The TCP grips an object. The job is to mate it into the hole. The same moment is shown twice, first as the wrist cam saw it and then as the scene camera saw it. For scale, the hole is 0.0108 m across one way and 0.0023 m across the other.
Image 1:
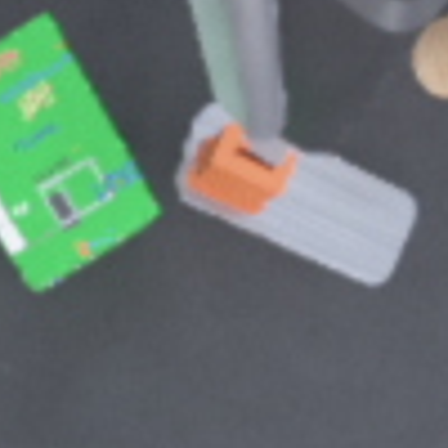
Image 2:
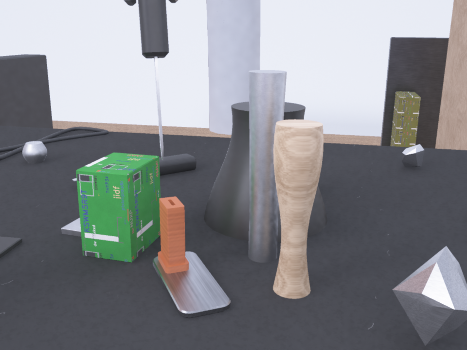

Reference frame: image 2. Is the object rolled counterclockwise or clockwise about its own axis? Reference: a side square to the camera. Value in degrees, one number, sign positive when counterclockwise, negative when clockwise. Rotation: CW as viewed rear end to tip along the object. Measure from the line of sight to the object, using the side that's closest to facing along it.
+2
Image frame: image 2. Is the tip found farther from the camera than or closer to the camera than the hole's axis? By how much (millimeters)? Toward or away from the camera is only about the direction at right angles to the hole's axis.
farther, 1.2 mm
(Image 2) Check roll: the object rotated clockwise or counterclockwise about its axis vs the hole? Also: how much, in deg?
clockwise, 11 degrees
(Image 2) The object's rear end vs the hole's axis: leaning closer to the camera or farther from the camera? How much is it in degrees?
farther, 7 degrees
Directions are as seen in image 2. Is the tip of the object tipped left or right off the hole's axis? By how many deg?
right, 2 degrees
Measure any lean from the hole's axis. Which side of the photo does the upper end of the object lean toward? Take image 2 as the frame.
The left.
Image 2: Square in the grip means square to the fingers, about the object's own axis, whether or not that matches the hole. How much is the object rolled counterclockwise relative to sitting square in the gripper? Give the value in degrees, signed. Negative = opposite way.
+17
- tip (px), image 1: (260, 155)
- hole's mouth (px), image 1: (255, 158)
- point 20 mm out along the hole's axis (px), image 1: (271, 146)
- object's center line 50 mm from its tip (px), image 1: (281, 101)
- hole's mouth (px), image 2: (171, 202)
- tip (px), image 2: (162, 159)
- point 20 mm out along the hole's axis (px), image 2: (170, 170)
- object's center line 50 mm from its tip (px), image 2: (156, 73)
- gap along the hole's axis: 26.2 mm
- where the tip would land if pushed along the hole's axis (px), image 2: (164, 202)
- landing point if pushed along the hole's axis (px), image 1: (241, 170)
